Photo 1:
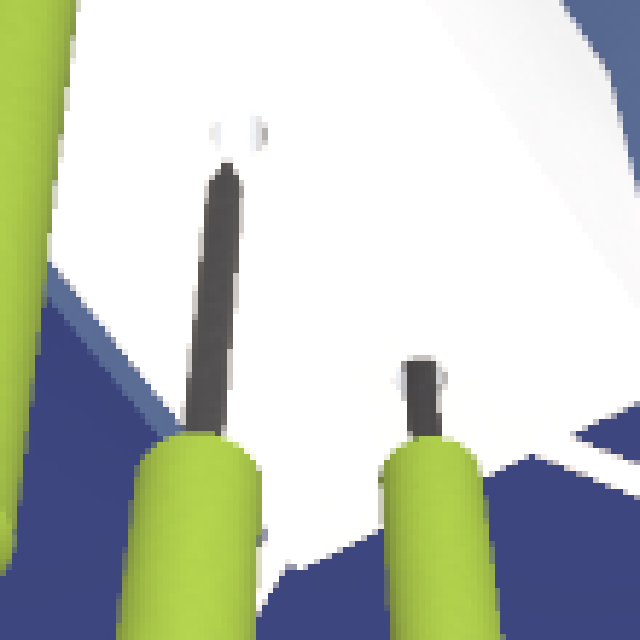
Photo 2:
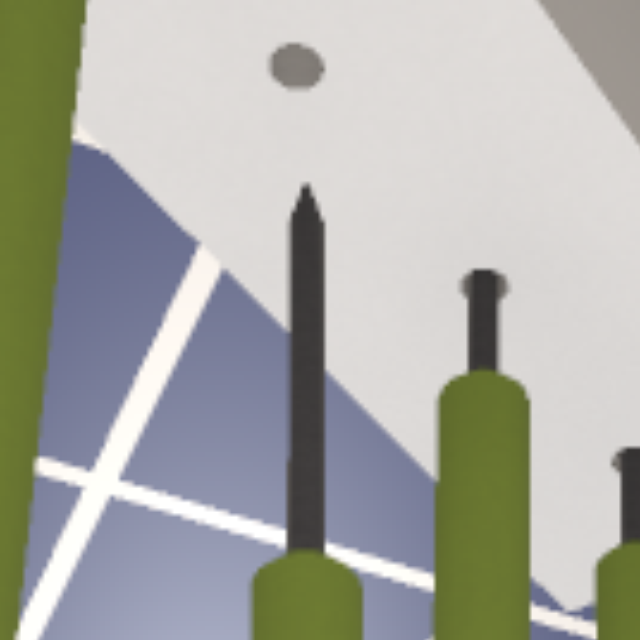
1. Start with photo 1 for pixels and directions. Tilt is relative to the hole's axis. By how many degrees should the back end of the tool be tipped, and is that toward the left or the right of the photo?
2°, toward the right.
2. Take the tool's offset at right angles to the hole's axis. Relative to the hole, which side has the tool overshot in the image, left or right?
Left
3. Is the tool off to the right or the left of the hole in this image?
The left
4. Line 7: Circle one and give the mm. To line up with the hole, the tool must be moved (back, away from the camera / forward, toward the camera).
Back, away from the camera, 2.4 mm
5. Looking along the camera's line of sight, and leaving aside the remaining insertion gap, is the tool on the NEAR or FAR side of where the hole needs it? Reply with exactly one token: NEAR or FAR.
NEAR
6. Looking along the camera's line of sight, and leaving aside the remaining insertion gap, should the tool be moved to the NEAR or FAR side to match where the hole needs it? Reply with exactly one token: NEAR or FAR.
FAR
